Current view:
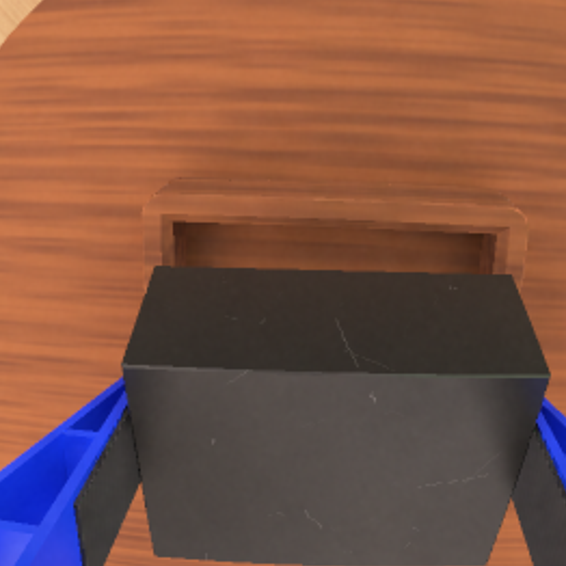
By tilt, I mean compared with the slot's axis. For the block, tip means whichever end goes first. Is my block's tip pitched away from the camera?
No.

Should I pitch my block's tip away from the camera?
Yes.

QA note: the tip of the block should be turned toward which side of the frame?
Right

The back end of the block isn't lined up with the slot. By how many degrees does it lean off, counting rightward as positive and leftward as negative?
+2°

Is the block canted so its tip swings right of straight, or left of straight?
Left

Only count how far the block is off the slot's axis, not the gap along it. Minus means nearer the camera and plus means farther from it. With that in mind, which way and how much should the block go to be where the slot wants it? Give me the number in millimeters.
+2.6 mm

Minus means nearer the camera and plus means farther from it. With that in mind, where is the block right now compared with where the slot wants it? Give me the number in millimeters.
-2.6 mm
